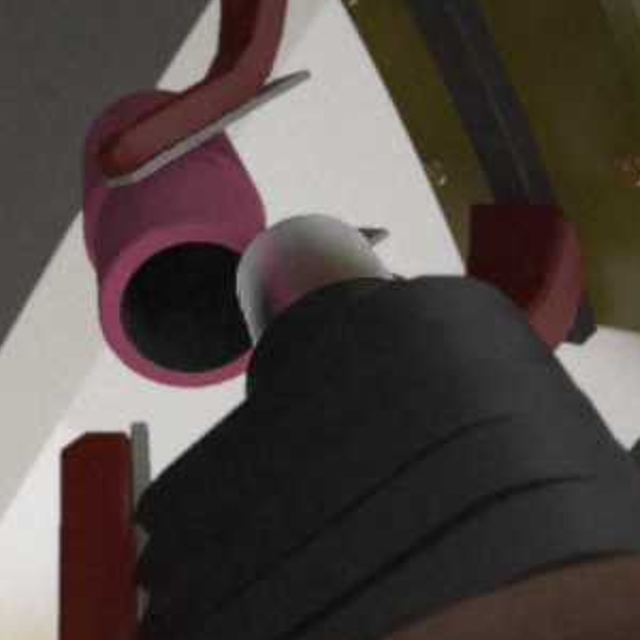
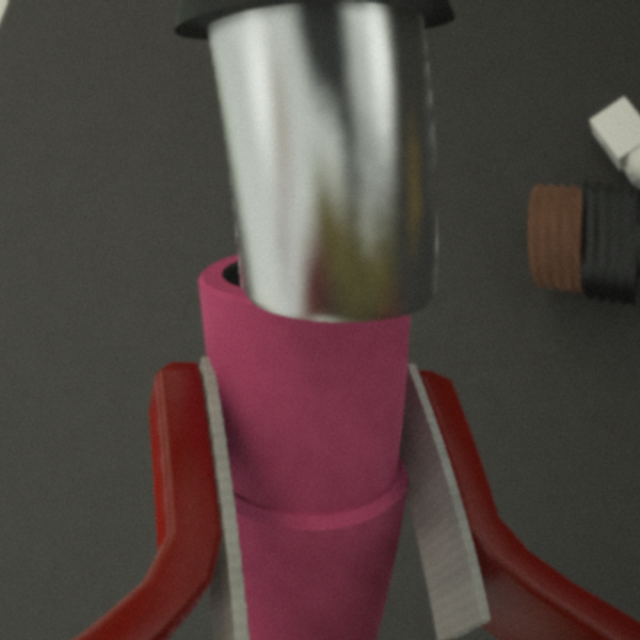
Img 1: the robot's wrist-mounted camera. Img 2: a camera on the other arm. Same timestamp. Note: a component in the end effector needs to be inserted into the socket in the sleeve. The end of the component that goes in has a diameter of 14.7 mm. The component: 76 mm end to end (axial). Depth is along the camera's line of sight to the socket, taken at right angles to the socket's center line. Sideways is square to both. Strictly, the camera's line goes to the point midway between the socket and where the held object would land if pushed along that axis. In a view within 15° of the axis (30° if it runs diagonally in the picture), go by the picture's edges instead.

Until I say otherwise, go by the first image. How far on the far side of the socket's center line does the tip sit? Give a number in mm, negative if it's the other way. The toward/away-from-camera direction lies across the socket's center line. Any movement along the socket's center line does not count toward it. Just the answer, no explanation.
-0.1

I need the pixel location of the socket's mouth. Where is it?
(195, 309)

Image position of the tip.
(306, 277)

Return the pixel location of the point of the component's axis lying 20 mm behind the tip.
(358, 383)

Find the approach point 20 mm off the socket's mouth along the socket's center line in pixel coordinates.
(220, 419)

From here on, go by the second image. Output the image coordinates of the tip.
(338, 289)

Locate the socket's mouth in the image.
(304, 269)

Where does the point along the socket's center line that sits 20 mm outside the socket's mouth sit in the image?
(282, 54)

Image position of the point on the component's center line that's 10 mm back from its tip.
(331, 154)

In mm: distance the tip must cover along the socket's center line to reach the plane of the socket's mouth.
1.5 mm

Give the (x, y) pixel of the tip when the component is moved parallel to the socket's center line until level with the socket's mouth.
(339, 308)

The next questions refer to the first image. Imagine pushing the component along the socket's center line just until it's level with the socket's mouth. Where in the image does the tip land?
(303, 271)
